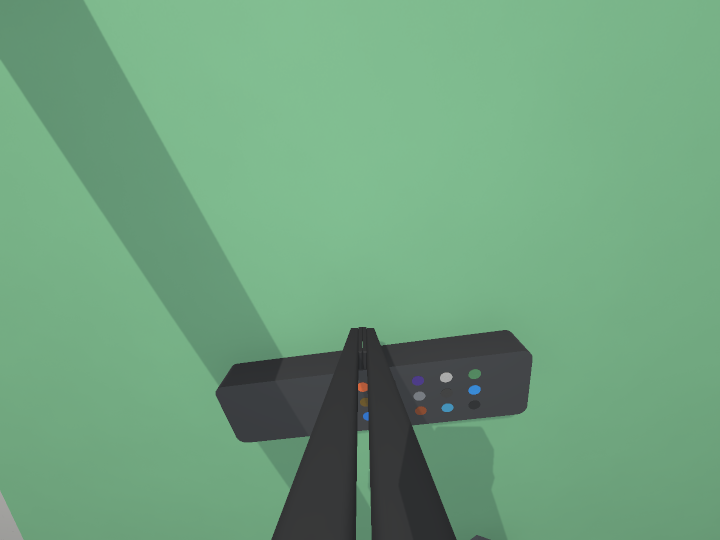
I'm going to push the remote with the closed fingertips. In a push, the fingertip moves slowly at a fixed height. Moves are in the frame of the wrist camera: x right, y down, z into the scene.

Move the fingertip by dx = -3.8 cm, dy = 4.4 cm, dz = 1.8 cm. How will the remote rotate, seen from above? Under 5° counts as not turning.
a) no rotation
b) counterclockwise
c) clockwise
b

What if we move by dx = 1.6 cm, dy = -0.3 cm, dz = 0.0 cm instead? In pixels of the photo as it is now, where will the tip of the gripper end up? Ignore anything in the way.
(391, 329)

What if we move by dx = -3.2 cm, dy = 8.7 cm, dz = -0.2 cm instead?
(304, 497)
